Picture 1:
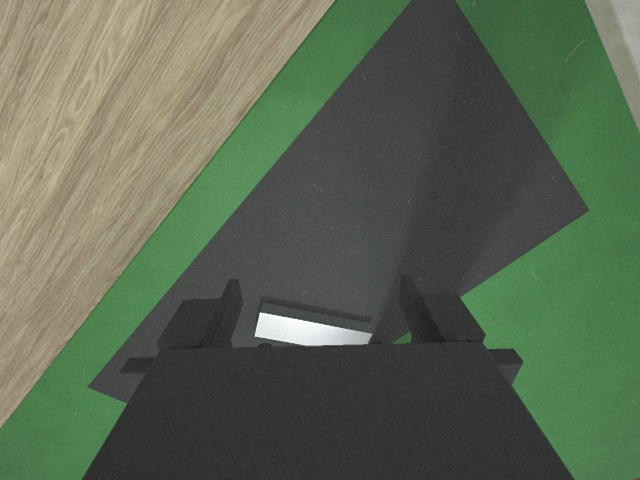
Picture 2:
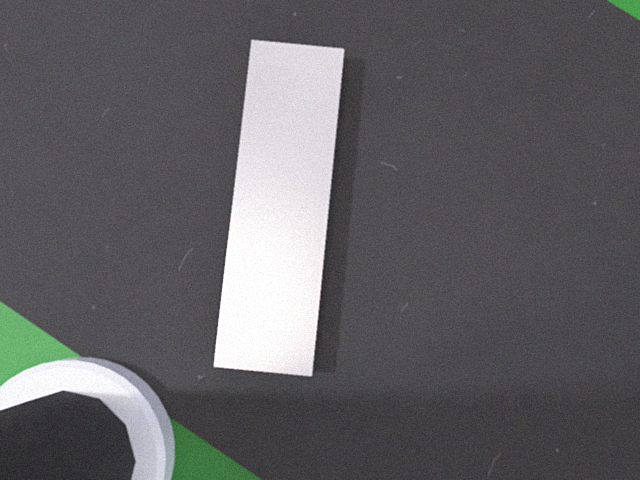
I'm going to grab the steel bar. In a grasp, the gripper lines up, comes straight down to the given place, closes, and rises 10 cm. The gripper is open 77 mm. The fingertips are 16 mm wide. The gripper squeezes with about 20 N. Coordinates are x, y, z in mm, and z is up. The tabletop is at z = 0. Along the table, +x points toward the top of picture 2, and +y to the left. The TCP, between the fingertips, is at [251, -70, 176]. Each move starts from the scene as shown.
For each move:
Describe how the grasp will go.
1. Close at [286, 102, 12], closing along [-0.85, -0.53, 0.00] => It slips out as the fingers close.
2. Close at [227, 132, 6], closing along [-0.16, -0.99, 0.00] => It's held firmly, and lifts cleanly.
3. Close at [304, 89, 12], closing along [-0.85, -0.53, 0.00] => The fingers miss it, and close on air.
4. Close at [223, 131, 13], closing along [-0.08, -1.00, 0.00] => It's held firmly, and lifts cleanly.
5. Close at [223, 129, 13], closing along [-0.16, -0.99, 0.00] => It's held firmly, and lifts cleanly.
